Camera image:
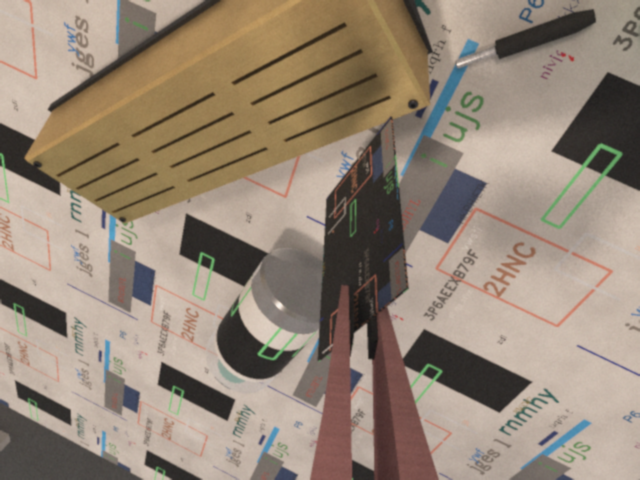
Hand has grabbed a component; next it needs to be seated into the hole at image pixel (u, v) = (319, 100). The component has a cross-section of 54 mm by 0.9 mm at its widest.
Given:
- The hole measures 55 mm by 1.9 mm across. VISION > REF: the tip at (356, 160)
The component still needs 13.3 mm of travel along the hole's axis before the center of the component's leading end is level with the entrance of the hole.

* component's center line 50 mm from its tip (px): (357, 245)
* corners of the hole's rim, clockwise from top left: (268, 121), (374, 73), (376, 77), (270, 124)
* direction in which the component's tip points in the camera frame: [0.05, -0.75, 0.66]
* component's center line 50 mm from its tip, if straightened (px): (349, 256)
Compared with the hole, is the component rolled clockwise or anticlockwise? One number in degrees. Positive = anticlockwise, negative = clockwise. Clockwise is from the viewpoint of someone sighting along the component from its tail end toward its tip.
29
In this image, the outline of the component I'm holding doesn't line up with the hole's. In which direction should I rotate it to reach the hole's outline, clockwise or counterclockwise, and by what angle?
Clockwise, 29°.
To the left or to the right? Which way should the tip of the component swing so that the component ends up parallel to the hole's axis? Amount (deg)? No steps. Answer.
right, 2°
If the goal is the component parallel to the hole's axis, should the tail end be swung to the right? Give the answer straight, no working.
no
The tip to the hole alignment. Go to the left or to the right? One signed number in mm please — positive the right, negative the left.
-18.9
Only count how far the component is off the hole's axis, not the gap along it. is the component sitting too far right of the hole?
yes
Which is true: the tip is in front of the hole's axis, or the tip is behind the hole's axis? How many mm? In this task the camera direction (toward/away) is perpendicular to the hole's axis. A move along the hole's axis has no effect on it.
behind, 20.4 mm
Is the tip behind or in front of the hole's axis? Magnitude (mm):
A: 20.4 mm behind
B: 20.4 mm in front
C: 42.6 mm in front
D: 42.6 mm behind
A
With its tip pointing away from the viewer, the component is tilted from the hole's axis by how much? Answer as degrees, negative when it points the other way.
8
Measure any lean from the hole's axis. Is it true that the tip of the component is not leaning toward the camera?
Yes
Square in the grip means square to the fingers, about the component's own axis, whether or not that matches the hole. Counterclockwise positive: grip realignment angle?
+25°
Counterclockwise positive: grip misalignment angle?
-25°
